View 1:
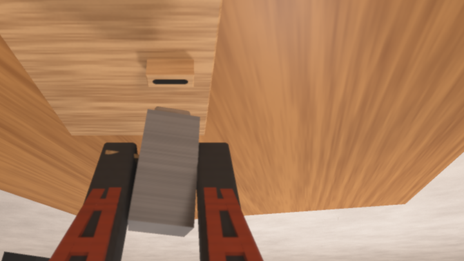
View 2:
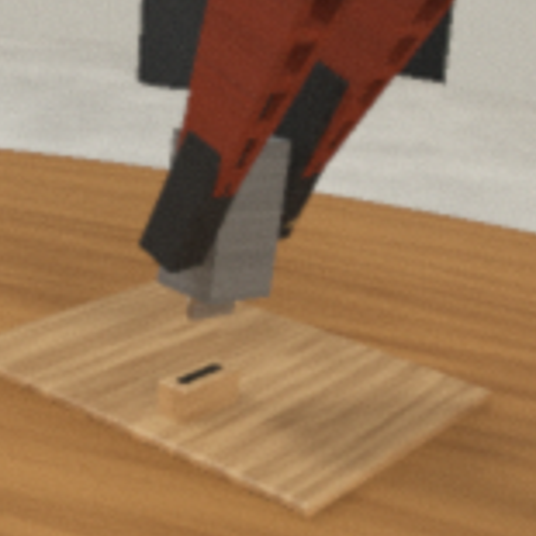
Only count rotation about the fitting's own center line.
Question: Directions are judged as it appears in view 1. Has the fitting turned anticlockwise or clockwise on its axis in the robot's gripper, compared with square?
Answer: Clockwise
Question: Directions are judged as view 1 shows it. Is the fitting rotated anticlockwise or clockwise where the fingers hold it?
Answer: Clockwise
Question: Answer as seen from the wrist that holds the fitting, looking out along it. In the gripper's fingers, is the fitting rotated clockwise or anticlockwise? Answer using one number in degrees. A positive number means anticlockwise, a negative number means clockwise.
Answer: -9
